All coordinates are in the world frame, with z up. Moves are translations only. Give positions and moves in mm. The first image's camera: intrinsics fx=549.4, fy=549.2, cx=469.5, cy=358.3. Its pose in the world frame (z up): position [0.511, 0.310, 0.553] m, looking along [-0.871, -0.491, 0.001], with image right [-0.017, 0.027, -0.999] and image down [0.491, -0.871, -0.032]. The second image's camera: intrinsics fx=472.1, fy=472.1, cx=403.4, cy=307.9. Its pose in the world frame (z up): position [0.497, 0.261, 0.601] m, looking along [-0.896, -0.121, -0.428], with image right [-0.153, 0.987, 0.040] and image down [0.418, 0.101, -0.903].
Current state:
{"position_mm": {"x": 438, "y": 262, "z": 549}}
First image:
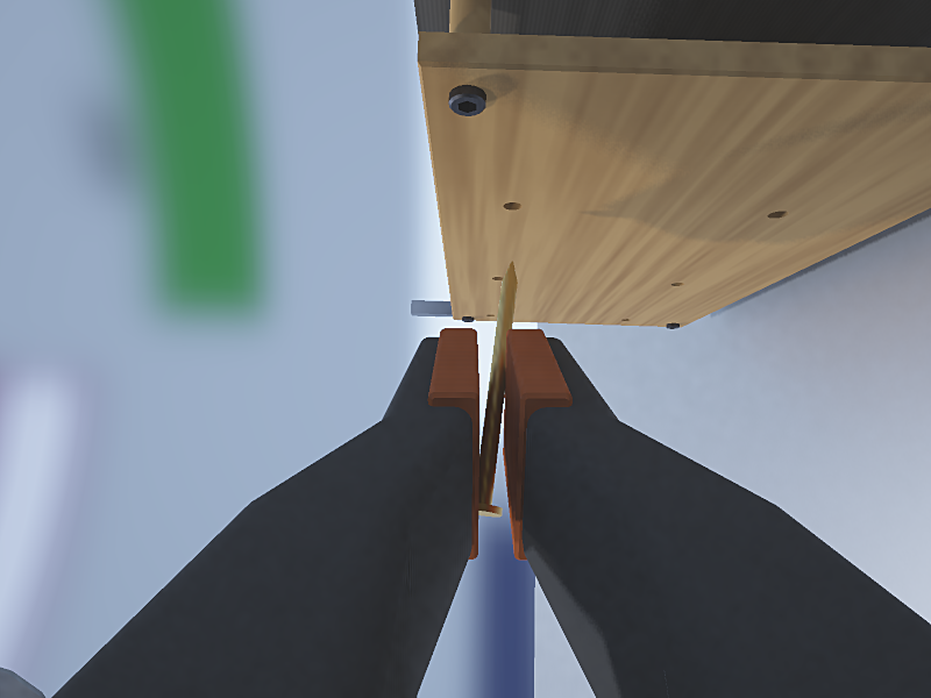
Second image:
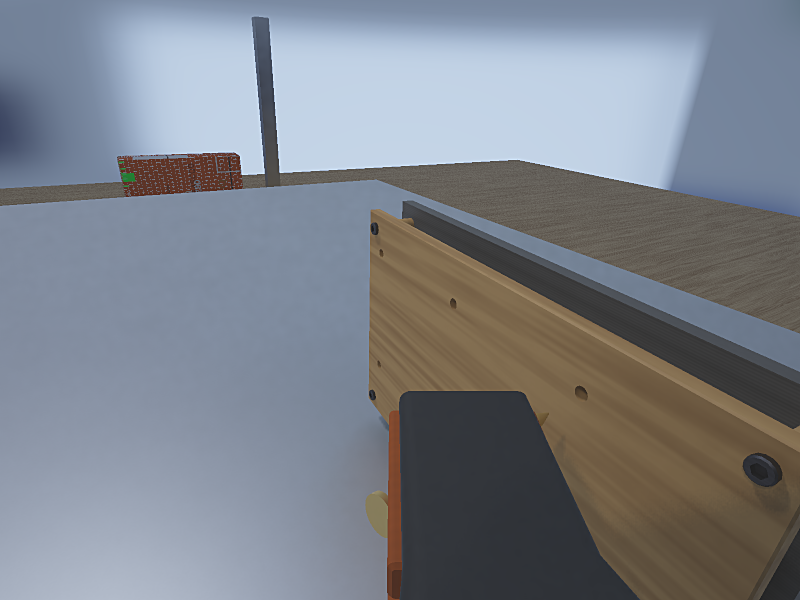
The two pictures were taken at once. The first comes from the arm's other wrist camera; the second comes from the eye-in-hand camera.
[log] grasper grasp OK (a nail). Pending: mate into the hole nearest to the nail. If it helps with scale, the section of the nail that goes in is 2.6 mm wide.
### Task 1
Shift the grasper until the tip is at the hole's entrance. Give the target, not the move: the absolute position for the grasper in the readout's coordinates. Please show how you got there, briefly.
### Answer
Now at {"x": 438, "y": 262, "z": 549}
Move by {"x": -8, "y": 7, "z": 0}
x: 438 - 8 = 430
y: 262 + 7 = 269
z: 549 + 0 = 549
=> {"x": 430, "y": 269, "z": 549}

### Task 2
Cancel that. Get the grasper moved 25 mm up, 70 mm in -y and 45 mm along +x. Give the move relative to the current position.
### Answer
{"x": 45, "y": -70, "z": 25}
